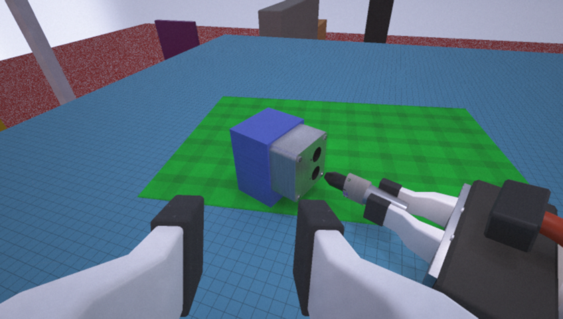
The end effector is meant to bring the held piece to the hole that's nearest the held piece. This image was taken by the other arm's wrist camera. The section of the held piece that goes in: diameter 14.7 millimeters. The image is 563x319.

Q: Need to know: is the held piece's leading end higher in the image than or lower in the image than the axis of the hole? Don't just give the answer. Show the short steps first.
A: Tip at (325, 175), hole at (315, 173)
Gap along the axis ≈ 11.0 mm
Pushed straight in, it lands at (316, 171)
Its miss has a component of 1.9 px toward the top of the picture
Scale that way ≈ 1.0 px/mm
Offset = 1.9 / 1.0 = 1.9 mm
Final answer: Higher

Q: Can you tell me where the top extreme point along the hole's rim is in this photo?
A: (318, 166)

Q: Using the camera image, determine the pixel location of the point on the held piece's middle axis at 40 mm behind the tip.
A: (363, 192)

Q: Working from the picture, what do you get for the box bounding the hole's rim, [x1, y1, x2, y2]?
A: [311, 165, 319, 180]

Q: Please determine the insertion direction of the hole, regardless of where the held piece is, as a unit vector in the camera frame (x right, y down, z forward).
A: [-0.79, -0.34, 0.50]

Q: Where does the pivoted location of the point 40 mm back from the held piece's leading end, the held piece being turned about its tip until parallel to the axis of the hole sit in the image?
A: (364, 191)
